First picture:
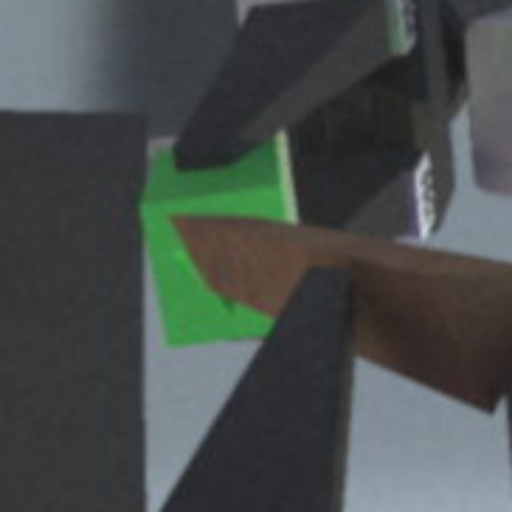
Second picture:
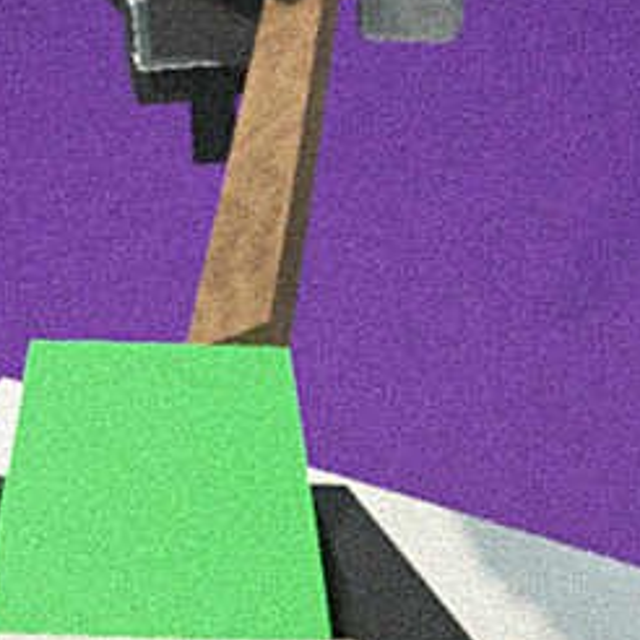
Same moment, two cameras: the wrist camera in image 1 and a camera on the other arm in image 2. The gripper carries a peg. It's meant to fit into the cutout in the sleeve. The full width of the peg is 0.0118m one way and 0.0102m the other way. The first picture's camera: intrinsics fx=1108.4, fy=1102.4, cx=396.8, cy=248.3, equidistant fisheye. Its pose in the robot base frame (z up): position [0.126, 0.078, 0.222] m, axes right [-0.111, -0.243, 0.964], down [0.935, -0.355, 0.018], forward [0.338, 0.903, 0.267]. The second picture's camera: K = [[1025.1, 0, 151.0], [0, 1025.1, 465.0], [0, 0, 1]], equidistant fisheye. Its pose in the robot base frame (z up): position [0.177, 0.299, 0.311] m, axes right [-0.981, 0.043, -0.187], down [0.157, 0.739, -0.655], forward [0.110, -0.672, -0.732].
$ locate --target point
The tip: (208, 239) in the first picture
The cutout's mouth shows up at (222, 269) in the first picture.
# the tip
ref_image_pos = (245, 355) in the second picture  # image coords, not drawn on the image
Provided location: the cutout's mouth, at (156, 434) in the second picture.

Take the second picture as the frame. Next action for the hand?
Swing the peg's rear end 12 degrees to the left and 18 degrees further from the camera, pivoting on its tip. Twist it 12 degrees anticlockwise, as seen from its rear end. Shift the peg 9 mm to the left and 1 mm nearer to the camera. Then push it straight in.
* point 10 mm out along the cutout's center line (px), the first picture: (221, 292)
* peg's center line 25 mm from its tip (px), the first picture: (264, 255)
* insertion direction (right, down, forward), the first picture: [-0.13, -0.32, 0.94]
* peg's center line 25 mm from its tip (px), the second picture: (274, 194)
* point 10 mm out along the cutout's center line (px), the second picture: (157, 373)
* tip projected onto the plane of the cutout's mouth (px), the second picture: (253, 438)
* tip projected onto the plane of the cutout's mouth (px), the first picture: (211, 210)
